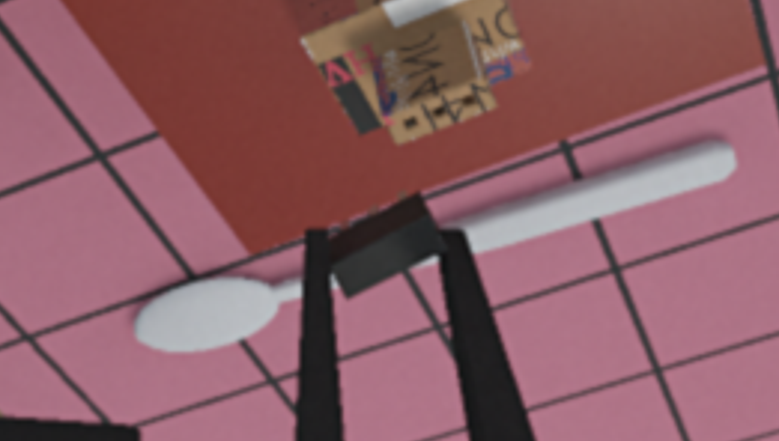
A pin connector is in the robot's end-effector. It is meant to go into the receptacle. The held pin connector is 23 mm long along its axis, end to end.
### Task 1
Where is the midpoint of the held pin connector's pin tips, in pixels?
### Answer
(374, 210)
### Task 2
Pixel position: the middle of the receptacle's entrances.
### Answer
(439, 112)
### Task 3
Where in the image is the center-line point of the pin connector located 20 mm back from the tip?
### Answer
(385, 251)
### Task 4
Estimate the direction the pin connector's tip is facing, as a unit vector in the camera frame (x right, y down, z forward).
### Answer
[0.01, -0.26, 0.96]
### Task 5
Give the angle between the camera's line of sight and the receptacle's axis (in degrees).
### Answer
43°
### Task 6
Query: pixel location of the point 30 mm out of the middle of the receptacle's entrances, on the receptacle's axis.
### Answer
(471, 247)
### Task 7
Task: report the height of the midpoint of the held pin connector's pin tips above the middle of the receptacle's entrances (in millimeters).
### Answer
16 mm
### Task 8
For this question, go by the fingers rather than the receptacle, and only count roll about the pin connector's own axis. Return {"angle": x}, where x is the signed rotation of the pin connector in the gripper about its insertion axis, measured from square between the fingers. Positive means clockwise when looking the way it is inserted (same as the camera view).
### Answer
{"angle": -29}
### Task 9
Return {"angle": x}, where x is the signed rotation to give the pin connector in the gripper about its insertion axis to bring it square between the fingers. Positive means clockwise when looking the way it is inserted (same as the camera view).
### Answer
{"angle": 29}
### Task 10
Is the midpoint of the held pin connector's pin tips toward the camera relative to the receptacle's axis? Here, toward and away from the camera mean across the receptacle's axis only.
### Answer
no
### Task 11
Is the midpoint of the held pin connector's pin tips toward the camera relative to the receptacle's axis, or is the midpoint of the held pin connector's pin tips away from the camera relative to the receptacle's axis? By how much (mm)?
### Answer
away, 3 mm
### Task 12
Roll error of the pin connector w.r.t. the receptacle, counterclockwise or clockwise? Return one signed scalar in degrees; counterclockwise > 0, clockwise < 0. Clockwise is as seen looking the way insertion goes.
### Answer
2
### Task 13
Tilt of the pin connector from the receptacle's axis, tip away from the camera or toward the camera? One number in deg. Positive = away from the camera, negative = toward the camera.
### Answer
29
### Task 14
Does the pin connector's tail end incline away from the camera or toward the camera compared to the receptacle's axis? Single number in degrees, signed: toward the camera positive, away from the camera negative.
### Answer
29
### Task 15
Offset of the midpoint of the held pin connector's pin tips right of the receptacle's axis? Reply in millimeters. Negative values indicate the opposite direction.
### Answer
-13
